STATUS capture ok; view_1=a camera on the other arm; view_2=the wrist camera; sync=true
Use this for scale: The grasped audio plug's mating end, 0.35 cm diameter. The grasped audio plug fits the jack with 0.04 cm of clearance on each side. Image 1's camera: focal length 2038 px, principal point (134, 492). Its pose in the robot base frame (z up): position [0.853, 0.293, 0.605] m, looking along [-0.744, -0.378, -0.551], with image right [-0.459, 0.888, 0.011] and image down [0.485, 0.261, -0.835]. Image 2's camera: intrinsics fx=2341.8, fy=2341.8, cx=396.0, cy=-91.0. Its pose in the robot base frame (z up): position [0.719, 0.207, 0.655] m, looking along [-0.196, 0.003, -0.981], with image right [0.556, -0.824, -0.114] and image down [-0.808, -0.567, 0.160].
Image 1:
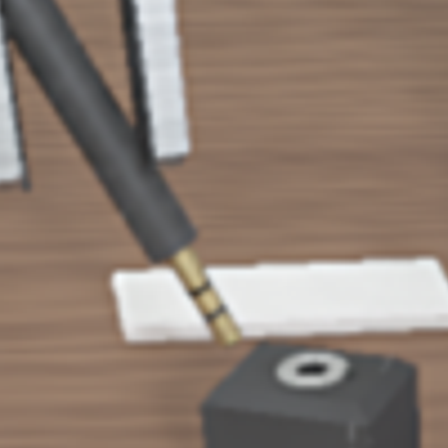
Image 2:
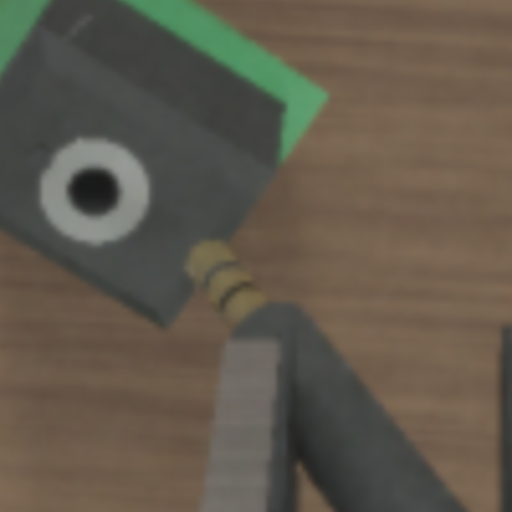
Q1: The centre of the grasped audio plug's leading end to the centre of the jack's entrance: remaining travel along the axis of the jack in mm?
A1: 3 mm
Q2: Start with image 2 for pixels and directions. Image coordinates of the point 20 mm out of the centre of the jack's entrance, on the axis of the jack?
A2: (59, 292)
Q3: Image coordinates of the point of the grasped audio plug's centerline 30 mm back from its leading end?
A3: (358, 458)
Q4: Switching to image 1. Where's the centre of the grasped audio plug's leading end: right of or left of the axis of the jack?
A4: Left
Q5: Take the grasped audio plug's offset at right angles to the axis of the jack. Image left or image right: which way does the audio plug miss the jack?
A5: Image left
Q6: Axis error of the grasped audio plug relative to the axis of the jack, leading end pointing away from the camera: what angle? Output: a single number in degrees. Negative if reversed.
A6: -3
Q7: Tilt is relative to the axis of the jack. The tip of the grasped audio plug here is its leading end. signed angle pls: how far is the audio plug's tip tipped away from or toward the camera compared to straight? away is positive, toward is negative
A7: -3°
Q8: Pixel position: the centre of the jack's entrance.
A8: (312, 369)
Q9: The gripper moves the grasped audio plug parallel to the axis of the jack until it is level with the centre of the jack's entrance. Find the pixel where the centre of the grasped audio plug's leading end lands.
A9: (234, 365)
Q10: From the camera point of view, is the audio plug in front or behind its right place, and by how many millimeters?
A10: Behind, 3 mm
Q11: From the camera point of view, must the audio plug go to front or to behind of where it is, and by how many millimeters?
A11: To front, 3 mm
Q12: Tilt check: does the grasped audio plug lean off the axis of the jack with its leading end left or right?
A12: Right
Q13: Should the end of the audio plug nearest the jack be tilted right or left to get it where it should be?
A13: left
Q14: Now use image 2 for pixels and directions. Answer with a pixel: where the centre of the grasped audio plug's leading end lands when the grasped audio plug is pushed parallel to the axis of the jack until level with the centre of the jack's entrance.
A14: (209, 241)
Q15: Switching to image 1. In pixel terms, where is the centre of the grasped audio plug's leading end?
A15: (232, 341)
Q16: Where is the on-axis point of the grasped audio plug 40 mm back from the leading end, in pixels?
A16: (59, 62)
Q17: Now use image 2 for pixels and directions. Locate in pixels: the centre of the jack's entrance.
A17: (94, 191)
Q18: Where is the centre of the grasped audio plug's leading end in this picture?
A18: (205, 257)
